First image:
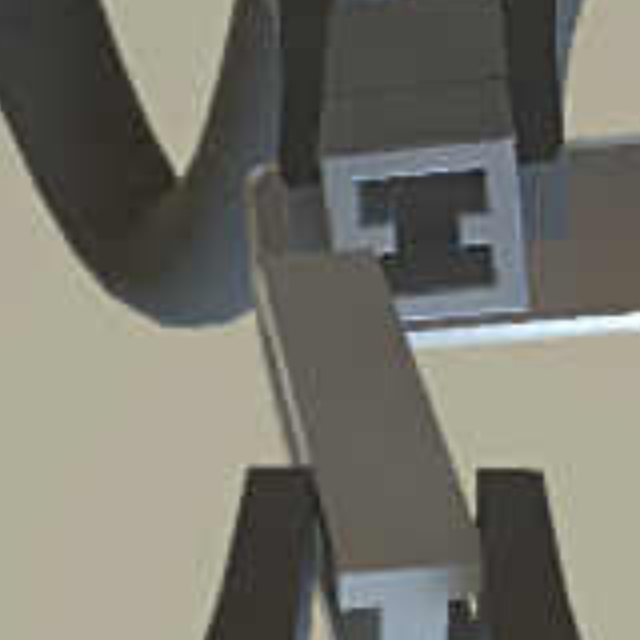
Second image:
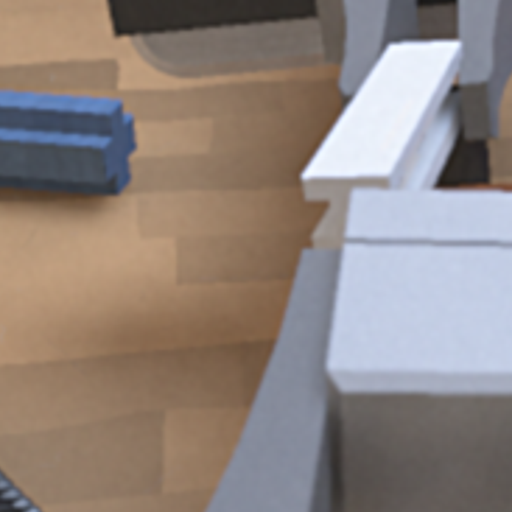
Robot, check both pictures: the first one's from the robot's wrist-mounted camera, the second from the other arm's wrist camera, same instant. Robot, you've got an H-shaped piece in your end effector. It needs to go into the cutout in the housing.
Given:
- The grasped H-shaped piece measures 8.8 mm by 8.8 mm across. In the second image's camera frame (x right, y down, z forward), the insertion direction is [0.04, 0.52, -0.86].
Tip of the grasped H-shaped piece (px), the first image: (316, 305)
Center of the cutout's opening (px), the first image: (426, 234)
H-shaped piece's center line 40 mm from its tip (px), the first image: (407, 606)
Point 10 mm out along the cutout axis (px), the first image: (426, 294)
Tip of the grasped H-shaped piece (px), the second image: (351, 217)
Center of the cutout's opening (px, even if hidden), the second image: (435, 264)
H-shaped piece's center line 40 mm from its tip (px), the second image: (426, 83)
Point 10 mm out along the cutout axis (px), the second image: (435, 219)
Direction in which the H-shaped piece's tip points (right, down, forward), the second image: [-0.14, 0.51, -0.85]
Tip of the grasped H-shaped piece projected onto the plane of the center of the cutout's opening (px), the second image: (345, 260)
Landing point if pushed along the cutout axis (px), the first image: (321, 246)
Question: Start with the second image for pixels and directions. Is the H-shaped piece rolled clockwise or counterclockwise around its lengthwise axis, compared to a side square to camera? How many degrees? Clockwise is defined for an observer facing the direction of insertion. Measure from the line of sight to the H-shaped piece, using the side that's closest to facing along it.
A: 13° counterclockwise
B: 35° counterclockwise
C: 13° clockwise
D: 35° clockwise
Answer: D
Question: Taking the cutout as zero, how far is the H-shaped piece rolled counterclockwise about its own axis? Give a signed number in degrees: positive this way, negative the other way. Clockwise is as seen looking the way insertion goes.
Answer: -7
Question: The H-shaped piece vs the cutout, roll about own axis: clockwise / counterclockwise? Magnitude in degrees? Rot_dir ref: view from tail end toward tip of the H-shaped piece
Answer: Clockwise, 7°
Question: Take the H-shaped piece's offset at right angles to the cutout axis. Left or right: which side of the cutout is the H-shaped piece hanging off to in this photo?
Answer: left
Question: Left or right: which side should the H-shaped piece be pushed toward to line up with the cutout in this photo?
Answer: right
